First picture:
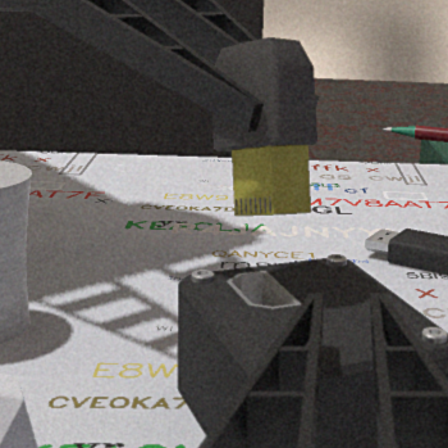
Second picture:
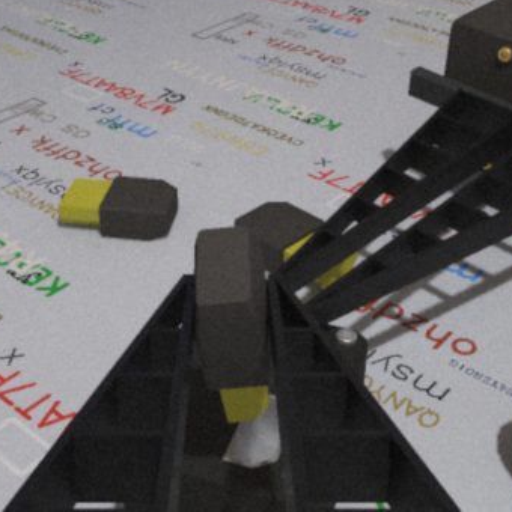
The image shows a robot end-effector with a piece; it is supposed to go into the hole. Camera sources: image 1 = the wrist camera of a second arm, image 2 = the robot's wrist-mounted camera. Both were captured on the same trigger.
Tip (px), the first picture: (268, 215)
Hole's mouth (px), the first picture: (260, 289)
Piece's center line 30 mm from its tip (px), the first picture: (261, 81)
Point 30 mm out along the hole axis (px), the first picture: (264, 160)
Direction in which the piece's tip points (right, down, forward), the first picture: [0.05, 1.00, -0.03]
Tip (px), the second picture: (248, 379)
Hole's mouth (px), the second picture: (262, 429)
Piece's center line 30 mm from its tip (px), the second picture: (229, 292)
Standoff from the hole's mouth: 16 mm
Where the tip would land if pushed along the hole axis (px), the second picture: (247, 436)
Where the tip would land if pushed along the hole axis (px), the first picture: (266, 283)
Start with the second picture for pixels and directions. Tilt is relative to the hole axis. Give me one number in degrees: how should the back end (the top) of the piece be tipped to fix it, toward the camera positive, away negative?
-16°
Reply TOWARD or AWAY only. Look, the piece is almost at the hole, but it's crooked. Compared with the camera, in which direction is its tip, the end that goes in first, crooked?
AWAY
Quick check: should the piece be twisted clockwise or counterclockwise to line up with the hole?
clockwise
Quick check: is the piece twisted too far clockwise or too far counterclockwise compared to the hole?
counterclockwise
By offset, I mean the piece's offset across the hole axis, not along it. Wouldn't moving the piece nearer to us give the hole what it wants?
No
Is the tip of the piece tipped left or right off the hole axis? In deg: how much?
Right, 7°
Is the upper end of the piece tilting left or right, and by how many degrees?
Left, 7 degrees
